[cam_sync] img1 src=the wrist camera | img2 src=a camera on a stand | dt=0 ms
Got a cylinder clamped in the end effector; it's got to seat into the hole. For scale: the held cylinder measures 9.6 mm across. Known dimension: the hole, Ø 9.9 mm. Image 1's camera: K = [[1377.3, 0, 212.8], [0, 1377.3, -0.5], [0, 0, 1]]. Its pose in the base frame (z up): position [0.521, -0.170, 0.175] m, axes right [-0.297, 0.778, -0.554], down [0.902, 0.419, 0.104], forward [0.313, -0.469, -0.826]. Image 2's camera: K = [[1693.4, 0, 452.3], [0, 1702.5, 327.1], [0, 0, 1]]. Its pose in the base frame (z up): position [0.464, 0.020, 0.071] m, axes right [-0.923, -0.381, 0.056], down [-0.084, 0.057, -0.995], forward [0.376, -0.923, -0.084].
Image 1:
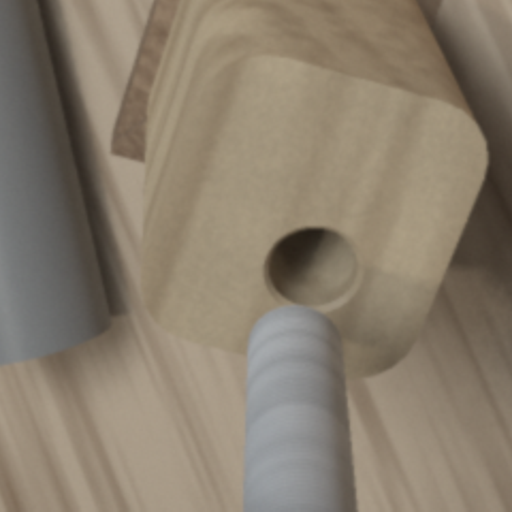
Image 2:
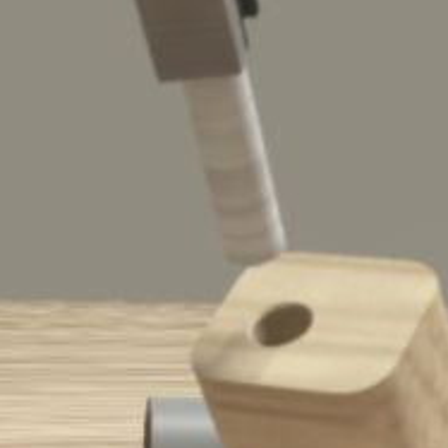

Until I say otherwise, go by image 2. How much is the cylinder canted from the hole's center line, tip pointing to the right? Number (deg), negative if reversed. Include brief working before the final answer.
Tip at [256, 252]
20 mm back along its center line: [229, 141]
If it were straight, that would be at [221, 147]
The difference has a component of 9.6 px to the right
At about 6.69 px/mm, that's 9.6 / 6.69 = 1.4 mm
Its back end leans asin(1.4 / 20) = 4° that way, so its tip points to the left
=> -4

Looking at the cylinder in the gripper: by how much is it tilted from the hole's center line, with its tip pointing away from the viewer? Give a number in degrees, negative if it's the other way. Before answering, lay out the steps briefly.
If it were straight, the cylinder would be seen about 56° from end-on
It's seen about 58° from end-on
Its back end leans 58 - 56 = 2° away from the viewer, so its tip points toward the viewer
=> -2

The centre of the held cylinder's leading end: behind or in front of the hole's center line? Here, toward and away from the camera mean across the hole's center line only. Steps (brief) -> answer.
Image 2: tip at [256, 252], hole at [280, 324]
Image 1: tip at [294, 344], hole at [313, 270]
Let g be the gap along the axis, d the offset away from image 2's camera, and s the offset to the right in image 2
s ≈ -0.1 mm
In image 2 it looks 11.9 mm out along the axis: 0.8 g + 0.6 d = 11.9
In image 1 it looks -3.3 mm across the axis (right is positive): -0.99 d - 0.14 s = -3.3
Solving: g = 12.4 mm, d = 3.3 mm
=> behind
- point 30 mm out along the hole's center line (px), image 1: [346, 445]
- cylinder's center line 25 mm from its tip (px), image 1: [299, 500]
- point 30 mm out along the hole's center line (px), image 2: [230, 171]
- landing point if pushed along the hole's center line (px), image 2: [275, 312]
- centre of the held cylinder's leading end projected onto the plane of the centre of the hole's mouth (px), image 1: [285, 279]

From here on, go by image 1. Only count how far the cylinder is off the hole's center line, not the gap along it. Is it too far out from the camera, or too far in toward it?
Too far out from the camera, 0.6 mm.

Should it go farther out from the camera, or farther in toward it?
Farther in toward the camera, 0.6 mm.
